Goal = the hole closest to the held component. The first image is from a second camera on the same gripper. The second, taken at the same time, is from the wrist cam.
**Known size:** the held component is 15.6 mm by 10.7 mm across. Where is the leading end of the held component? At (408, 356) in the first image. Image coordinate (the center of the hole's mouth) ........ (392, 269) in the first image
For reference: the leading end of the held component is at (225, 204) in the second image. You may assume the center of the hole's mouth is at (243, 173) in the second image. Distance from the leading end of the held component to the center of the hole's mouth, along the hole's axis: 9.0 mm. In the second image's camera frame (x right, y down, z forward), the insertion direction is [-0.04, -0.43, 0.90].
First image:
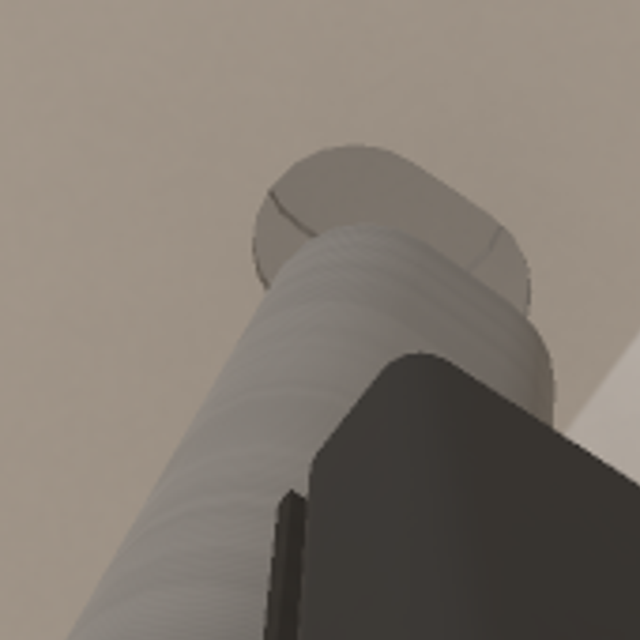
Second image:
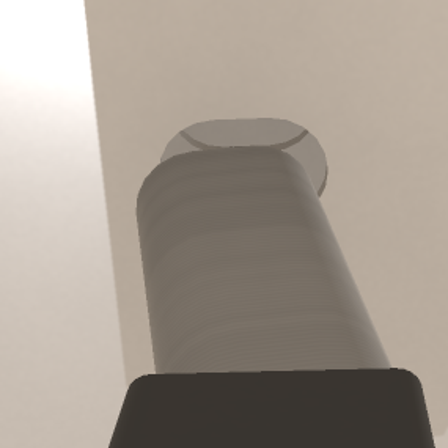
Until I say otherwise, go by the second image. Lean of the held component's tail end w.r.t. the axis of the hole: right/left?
right

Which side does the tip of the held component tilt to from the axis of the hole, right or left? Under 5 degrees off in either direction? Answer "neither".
left

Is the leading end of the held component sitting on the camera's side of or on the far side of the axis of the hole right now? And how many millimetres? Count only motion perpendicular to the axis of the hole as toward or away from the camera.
1 mm to the camera's side

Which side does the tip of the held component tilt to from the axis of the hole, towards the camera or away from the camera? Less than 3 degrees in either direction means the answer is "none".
none
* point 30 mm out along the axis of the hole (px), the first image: (411, 490)
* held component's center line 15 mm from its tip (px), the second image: (248, 287)
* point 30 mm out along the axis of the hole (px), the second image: (241, 342)
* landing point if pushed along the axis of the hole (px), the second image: (227, 162)
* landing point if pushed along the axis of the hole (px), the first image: (402, 300)
